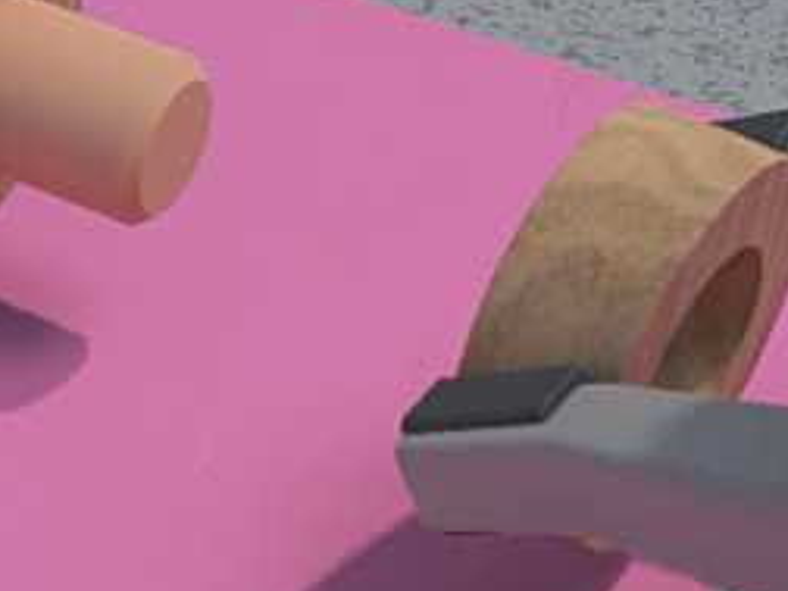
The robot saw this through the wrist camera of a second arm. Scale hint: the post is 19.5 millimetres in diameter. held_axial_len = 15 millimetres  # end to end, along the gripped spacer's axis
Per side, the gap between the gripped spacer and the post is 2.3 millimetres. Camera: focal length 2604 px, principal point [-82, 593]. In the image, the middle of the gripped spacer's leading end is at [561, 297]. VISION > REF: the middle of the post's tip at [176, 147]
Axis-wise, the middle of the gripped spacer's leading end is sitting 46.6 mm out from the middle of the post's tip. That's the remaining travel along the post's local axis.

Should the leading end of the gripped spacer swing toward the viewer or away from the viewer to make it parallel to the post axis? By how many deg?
Toward, 5.5°
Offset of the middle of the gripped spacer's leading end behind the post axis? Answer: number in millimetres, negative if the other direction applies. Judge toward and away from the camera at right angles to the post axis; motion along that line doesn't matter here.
-5.4
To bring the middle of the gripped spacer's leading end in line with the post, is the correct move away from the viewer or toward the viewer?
Away
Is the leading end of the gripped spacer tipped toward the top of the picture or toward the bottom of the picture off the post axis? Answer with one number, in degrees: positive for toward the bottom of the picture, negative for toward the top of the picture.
-3.5
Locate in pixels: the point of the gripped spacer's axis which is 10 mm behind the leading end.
[650, 337]
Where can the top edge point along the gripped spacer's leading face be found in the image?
[656, 102]
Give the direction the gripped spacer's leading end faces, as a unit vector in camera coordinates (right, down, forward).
[-0.76, -0.45, 0.46]
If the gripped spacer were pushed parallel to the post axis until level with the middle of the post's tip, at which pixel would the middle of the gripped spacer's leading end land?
[158, 143]
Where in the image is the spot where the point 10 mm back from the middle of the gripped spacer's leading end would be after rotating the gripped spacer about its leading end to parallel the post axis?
[655, 333]
